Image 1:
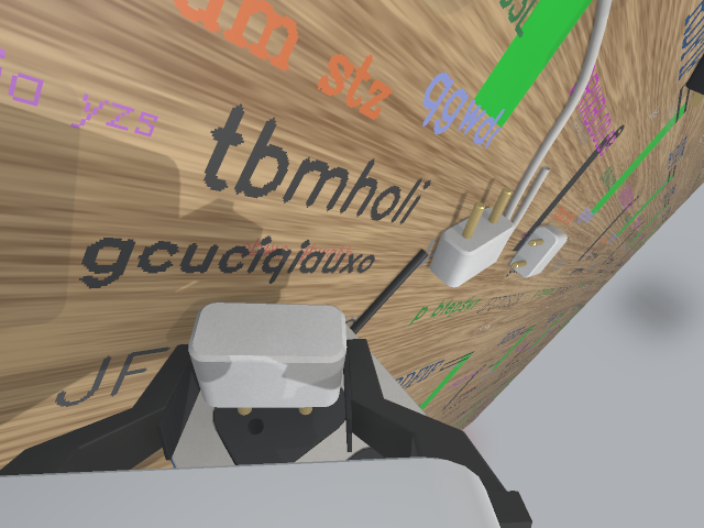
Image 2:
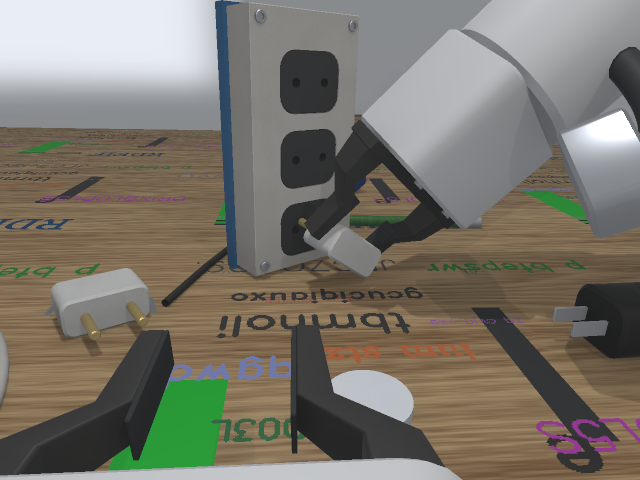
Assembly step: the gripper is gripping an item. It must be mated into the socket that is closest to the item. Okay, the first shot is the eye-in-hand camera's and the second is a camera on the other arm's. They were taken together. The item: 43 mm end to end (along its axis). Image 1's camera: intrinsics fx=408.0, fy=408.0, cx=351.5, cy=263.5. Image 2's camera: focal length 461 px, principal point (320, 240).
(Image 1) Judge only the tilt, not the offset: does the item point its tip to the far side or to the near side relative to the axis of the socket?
Near side
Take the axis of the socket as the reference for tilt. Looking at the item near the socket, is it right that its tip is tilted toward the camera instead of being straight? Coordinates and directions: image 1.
Yes
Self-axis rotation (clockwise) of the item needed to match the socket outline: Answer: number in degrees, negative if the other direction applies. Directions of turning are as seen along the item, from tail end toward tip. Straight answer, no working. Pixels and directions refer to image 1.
-36
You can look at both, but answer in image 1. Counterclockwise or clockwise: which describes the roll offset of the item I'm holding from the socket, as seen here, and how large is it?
Clockwise, 36°.
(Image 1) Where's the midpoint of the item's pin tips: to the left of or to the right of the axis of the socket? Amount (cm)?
0.20 cm left
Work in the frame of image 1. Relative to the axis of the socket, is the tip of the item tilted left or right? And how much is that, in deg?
2° left
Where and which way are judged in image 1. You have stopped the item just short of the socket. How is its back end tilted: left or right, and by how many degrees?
Right, 2°
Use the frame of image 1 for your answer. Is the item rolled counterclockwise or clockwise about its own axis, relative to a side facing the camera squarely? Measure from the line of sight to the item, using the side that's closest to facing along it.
Clockwise
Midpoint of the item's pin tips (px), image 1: (275, 409)
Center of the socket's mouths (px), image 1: (282, 408)
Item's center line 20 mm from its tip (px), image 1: (273, 376)
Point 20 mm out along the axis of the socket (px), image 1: (278, 381)
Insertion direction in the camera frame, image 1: [-0.08, 0.65, 0.75]
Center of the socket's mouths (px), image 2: (308, 227)
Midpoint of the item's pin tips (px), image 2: (311, 228)
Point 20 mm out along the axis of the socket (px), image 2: (330, 236)
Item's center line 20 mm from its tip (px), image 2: (331, 239)
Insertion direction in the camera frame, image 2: [-0.63, -0.28, 0.72]
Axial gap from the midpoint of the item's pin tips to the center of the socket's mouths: 0.05 cm
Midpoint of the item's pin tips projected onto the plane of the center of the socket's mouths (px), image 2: (310, 227)
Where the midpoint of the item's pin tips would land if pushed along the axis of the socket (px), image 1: (275, 409)
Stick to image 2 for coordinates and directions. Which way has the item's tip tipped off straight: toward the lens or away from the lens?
Away from the lens, by 2°.
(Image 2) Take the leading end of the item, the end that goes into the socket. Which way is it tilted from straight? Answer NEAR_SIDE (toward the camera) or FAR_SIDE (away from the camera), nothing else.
FAR_SIDE
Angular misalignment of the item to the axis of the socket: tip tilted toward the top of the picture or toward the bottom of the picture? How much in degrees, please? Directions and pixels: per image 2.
4° up
